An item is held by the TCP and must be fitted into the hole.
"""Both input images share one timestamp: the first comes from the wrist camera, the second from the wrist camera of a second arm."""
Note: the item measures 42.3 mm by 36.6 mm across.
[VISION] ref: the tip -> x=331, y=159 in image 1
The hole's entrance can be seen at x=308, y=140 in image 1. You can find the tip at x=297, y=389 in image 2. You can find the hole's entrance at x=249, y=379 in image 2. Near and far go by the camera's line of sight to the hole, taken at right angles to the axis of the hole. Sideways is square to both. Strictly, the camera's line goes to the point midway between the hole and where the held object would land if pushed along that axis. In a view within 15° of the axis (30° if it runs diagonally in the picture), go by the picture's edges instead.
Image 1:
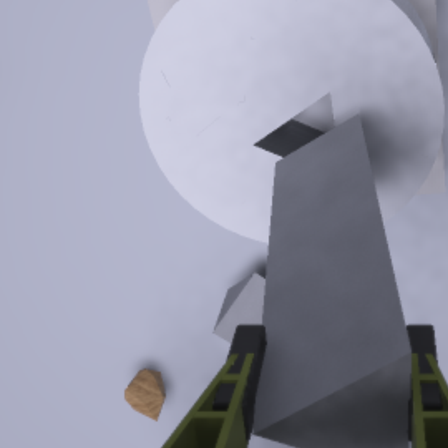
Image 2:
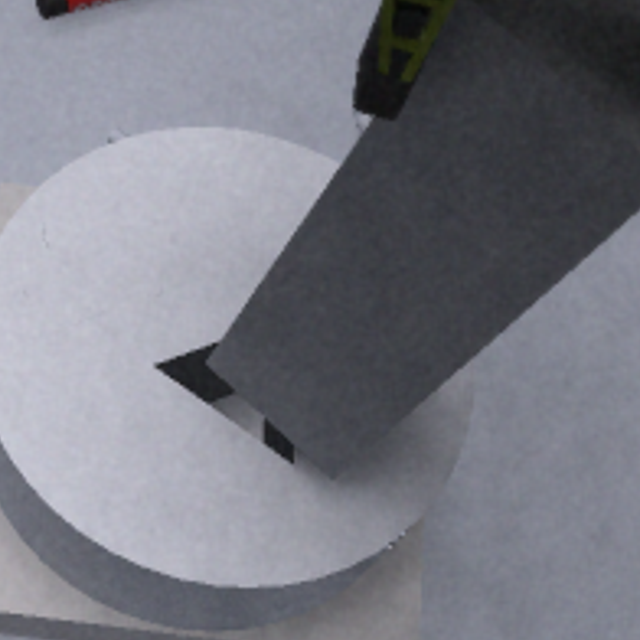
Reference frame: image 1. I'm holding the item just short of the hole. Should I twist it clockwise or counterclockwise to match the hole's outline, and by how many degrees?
Counterclockwise, 5.1 degrees.

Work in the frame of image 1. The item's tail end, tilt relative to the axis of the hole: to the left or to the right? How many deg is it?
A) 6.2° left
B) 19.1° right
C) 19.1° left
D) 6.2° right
D

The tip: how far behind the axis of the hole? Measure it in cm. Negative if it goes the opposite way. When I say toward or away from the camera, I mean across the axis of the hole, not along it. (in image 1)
0.22

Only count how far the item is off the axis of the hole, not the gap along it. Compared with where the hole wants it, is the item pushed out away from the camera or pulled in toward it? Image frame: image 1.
Pushed out
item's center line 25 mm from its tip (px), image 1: x=334, y=186
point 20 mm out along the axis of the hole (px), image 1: x=303, y=159
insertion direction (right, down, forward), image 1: [0.00, -0.46, 0.89]
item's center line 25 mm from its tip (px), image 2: x=333, y=350
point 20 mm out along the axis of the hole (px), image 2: x=265, y=345
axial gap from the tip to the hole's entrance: 1.02 cm
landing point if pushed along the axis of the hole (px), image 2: x=288, y=405
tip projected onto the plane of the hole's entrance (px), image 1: x=333, y=150
